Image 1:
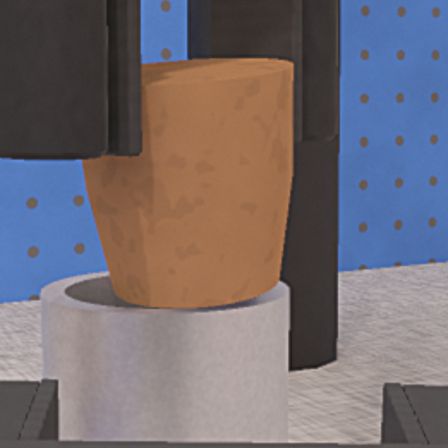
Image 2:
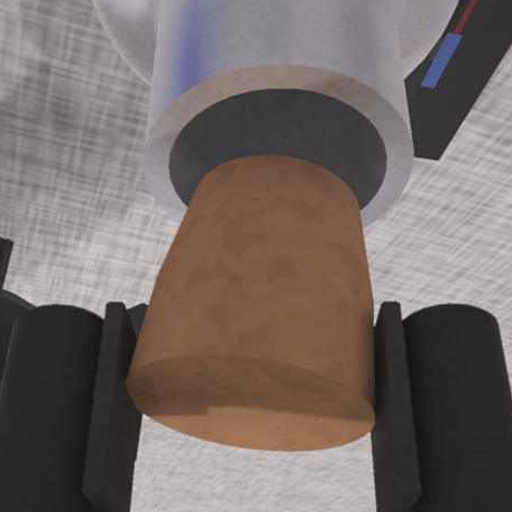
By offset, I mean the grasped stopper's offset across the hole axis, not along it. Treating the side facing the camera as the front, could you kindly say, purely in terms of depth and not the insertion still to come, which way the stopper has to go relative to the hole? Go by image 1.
Toward the back
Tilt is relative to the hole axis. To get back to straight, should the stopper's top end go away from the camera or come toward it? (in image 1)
Away
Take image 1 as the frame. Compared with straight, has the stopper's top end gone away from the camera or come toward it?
Toward
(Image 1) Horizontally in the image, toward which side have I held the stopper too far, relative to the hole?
The right.
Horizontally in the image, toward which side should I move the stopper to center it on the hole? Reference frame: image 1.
The left.
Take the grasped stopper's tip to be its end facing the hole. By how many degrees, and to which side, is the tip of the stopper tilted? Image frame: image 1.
4° to the right
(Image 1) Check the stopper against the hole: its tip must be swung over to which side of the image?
Left
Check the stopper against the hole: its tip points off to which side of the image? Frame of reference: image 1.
Right
